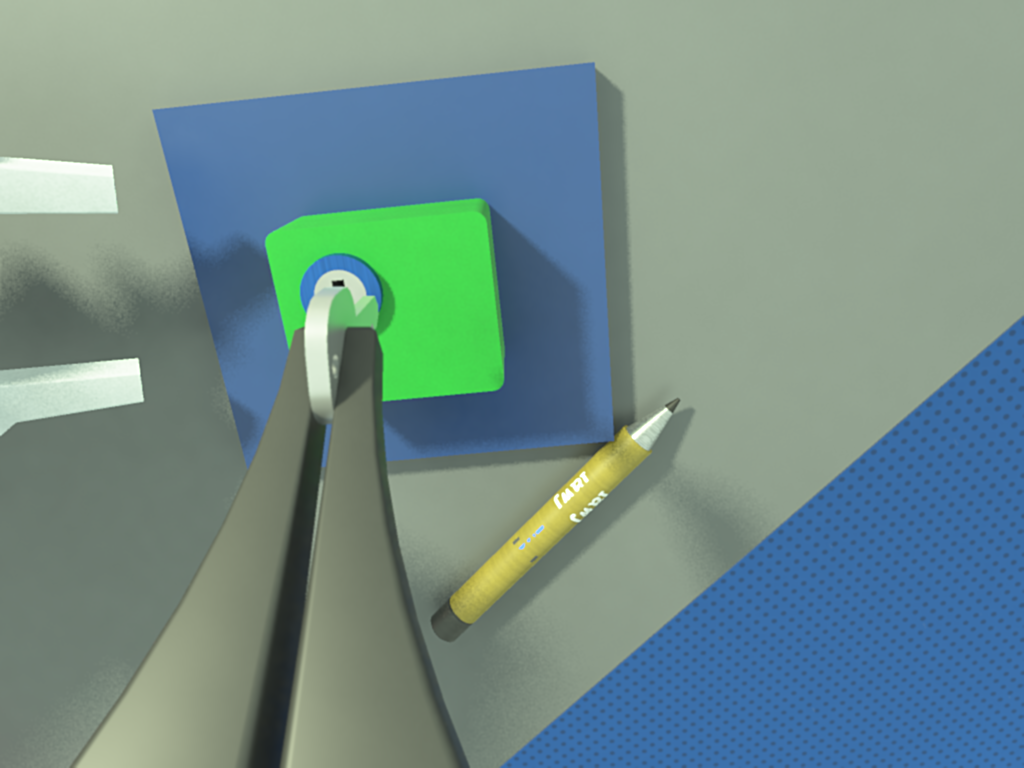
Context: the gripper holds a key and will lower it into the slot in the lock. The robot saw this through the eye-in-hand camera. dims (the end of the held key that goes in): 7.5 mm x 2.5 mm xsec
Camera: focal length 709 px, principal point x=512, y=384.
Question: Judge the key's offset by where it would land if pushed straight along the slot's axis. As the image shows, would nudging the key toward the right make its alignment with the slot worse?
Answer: Yes
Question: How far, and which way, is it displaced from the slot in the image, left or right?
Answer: 13.1 mm right
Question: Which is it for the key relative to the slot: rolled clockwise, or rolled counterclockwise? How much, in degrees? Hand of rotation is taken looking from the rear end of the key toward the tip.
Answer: Clockwise, 6 degrees
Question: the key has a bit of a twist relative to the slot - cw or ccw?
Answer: cw
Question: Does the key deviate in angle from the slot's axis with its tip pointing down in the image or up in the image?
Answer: Down
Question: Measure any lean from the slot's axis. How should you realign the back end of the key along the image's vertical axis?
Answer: Tilt it down
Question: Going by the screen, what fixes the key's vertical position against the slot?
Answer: Bring it lower
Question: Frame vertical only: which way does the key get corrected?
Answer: Toward the bottom
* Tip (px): x=372, y=309
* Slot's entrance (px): x=340, y=295
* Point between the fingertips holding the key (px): x=340, y=336
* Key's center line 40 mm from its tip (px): x=329, y=360
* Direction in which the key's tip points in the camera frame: [0.00, -0.32, 0.95]
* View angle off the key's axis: 17 degrees
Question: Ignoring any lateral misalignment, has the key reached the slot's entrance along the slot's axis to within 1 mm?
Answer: No
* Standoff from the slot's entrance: 2.50 cm
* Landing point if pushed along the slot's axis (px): x=389, y=283
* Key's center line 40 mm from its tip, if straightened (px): x=331, y=370
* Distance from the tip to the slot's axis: 1.34 cm
